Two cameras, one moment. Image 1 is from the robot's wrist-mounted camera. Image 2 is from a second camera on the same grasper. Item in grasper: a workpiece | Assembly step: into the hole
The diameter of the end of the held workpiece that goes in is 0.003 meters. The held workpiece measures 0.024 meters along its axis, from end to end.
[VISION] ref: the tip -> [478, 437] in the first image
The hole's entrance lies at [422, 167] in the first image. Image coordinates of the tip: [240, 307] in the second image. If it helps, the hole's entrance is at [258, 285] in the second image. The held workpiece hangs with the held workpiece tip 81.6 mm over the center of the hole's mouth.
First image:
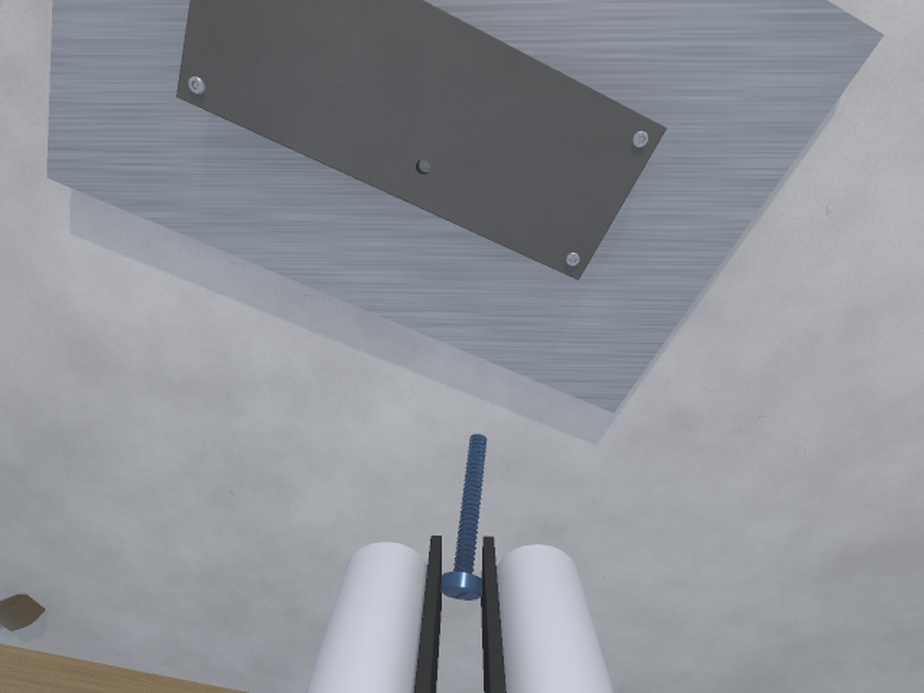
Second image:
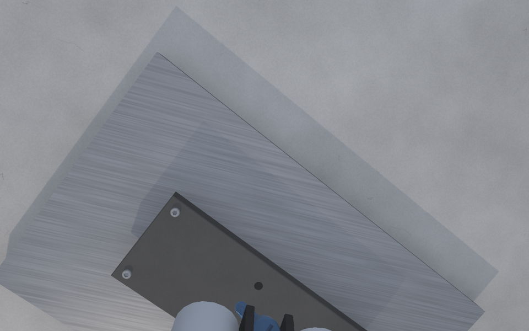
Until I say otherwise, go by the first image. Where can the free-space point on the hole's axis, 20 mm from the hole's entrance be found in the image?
[413, 174]
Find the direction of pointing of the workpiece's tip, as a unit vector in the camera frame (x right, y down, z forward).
[0.12, -0.74, 0.66]
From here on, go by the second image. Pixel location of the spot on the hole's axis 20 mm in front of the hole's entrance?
[260, 309]
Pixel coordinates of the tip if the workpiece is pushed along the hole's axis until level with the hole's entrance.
[240, 207]
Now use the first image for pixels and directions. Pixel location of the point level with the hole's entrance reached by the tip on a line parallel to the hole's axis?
[481, 284]
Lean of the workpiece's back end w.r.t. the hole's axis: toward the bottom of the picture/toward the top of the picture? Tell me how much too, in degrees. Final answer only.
22.3 degrees down
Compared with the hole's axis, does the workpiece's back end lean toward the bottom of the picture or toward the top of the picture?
down
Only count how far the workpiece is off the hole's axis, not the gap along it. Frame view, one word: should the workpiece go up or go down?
up
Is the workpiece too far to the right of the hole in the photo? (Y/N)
Y
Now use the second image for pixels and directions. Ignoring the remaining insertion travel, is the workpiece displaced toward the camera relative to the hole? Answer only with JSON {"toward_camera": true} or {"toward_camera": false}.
{"toward_camera": true}
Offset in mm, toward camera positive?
39.5 mm
